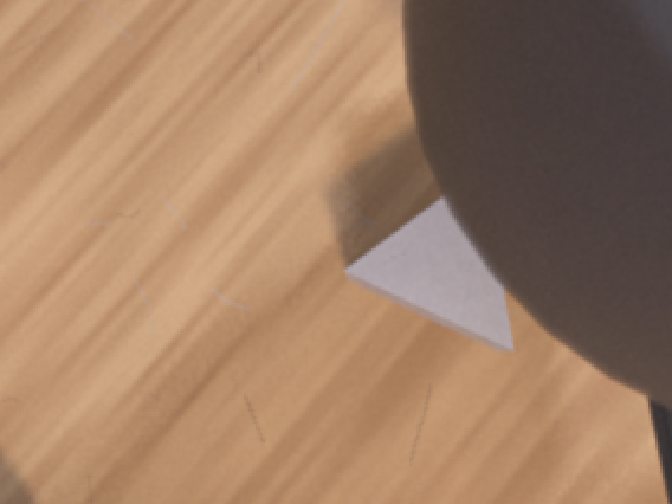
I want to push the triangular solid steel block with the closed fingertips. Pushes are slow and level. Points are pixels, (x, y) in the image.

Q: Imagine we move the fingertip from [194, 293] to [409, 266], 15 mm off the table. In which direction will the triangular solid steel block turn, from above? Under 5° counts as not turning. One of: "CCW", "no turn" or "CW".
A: no turn
